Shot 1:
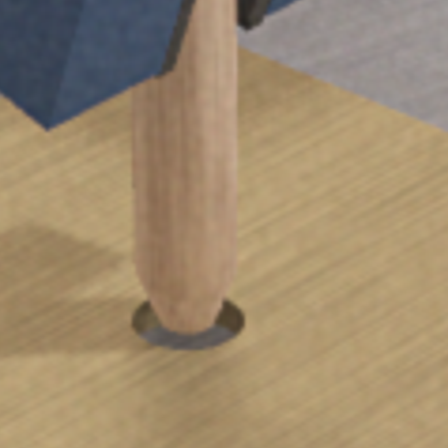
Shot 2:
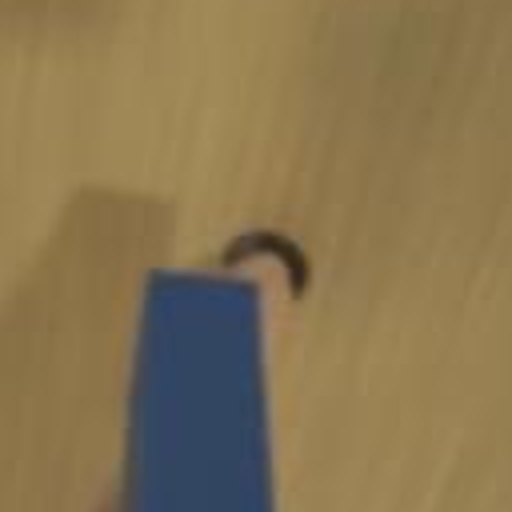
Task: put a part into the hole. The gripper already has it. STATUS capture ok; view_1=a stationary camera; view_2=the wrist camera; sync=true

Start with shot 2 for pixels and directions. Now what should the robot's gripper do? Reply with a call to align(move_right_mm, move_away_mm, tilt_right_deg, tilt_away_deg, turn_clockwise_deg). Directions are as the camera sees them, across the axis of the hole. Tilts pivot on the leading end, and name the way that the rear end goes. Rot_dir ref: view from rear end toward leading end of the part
align(0.0, -0.1, 0, -1, 0)
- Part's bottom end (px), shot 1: (187, 319)
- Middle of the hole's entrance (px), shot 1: (187, 320)
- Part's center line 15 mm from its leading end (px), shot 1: (184, 167)
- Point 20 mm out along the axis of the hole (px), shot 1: (186, 115)
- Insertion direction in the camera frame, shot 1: [0.05, 0.88, 0.47]
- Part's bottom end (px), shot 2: (265, 271)
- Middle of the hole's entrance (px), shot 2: (265, 269)
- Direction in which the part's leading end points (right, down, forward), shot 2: [0.31, -0.60, 0.73]
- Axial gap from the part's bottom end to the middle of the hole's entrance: 0 mm
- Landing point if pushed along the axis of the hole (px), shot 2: (265, 270)
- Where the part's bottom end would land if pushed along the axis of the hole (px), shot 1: (187, 320)
